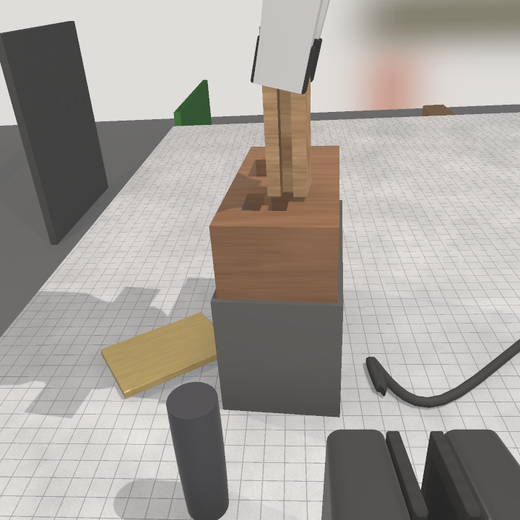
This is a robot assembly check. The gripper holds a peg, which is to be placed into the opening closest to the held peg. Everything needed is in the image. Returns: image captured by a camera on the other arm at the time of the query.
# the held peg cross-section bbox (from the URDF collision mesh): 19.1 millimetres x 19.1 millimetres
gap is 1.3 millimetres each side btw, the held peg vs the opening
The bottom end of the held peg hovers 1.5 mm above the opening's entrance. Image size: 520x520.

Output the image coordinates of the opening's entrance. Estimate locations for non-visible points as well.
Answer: (266, 201)

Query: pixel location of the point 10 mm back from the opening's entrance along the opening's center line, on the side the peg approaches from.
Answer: (265, 182)

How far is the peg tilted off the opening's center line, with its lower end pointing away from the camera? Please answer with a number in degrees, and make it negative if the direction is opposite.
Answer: 0

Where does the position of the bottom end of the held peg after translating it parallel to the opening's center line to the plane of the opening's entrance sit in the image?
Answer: (290, 194)

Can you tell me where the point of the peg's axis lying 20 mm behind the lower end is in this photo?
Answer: (288, 152)

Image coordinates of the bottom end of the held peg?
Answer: (289, 191)

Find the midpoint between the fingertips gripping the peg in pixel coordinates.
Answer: (283, 81)

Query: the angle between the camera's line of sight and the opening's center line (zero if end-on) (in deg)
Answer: 68

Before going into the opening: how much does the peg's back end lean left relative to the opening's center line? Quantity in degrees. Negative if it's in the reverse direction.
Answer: 0

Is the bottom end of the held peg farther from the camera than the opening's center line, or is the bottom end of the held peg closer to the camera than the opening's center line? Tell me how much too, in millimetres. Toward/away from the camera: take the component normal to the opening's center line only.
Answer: 8.6 mm farther

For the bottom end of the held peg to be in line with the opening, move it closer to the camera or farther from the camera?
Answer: Closer
